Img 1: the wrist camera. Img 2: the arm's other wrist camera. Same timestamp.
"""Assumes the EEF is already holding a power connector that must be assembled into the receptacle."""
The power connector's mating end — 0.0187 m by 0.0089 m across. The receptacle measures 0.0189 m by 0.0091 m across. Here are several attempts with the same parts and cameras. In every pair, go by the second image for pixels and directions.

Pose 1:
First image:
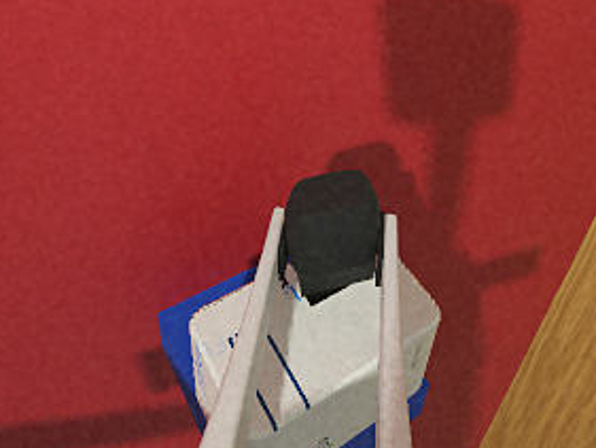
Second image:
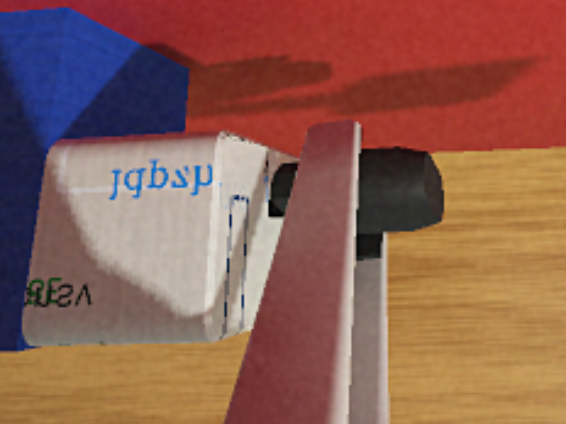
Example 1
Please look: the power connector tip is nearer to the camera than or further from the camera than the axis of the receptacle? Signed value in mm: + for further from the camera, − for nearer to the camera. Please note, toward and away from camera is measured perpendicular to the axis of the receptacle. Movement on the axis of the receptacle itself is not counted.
0
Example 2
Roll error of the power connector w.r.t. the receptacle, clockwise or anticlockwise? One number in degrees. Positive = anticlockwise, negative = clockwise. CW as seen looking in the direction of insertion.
-19
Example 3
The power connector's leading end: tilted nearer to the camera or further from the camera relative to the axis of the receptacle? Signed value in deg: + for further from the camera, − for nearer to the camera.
6
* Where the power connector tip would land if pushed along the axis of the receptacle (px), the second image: (283, 196)

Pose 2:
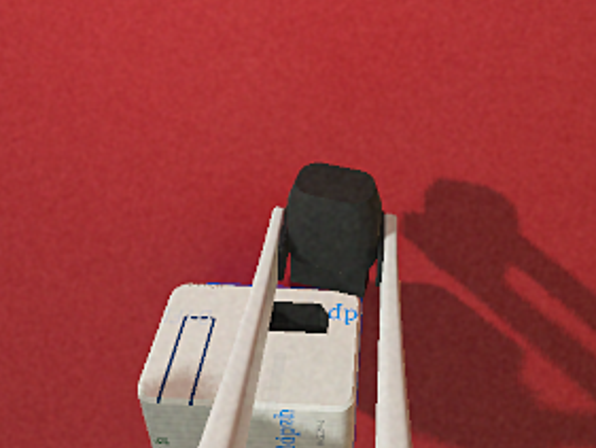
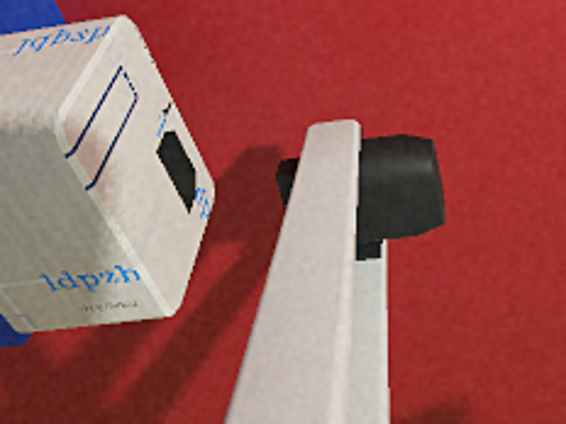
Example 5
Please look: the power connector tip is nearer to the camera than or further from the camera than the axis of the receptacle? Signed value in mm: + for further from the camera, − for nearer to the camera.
5
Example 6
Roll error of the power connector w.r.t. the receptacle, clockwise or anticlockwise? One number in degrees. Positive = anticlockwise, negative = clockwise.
-11
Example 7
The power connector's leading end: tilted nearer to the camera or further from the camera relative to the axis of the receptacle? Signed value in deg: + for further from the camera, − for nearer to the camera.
-1
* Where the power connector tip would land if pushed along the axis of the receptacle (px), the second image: (192, 211)
